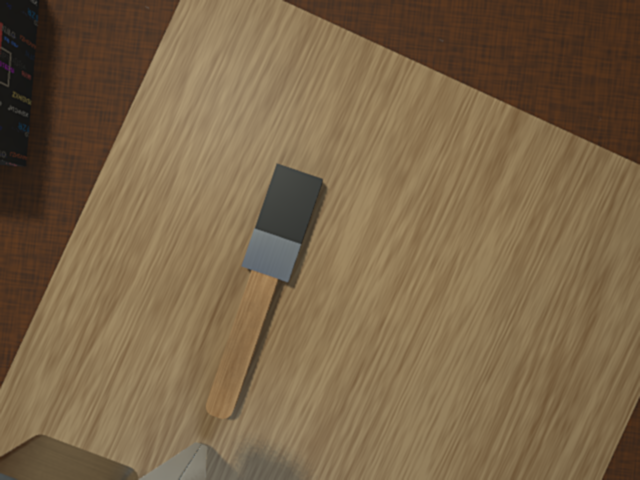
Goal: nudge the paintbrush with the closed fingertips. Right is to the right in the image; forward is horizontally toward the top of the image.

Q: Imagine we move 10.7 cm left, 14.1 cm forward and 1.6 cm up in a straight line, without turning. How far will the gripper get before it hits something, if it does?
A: All the way
